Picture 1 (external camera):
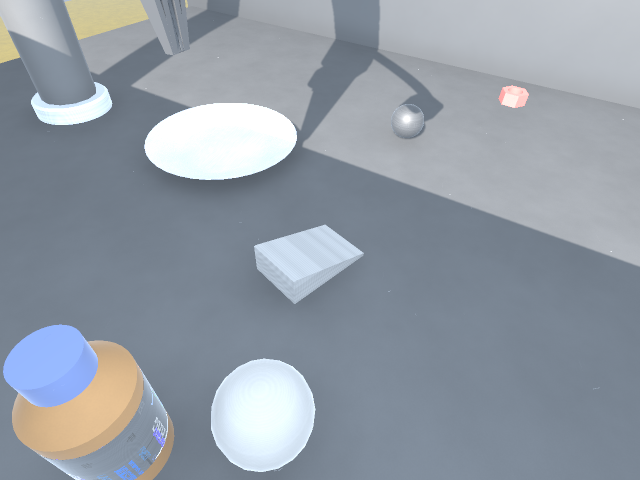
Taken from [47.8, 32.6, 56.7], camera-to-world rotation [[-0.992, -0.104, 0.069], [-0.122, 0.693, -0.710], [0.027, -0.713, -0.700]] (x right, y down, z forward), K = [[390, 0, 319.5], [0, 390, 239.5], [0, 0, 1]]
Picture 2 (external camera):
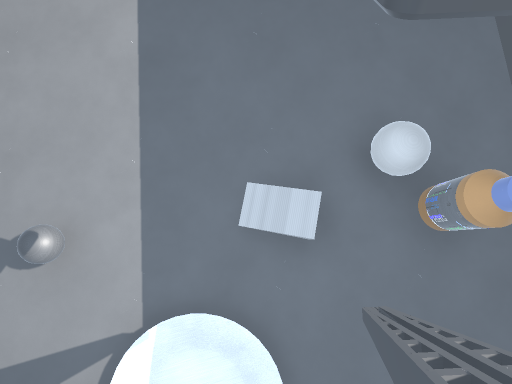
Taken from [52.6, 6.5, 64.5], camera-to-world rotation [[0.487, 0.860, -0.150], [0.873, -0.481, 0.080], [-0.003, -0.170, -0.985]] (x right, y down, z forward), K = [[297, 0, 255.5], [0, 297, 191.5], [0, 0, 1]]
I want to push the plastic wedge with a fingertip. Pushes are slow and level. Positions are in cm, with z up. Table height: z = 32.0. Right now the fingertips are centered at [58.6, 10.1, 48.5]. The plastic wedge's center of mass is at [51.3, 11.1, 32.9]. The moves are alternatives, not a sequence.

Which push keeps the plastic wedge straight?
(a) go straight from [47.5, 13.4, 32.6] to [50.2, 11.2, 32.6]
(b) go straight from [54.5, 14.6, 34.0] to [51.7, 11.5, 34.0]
(b)

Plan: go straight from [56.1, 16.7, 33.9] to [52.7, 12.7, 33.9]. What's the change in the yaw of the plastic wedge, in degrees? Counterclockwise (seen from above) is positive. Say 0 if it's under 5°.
0

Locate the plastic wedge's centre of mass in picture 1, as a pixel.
[302, 260]

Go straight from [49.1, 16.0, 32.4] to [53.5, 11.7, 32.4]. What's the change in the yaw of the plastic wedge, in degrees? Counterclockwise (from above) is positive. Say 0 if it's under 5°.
-42

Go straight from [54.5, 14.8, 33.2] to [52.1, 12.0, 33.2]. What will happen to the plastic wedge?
It slides along with almost no turn.

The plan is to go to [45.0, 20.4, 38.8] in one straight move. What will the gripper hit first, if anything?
Nothing
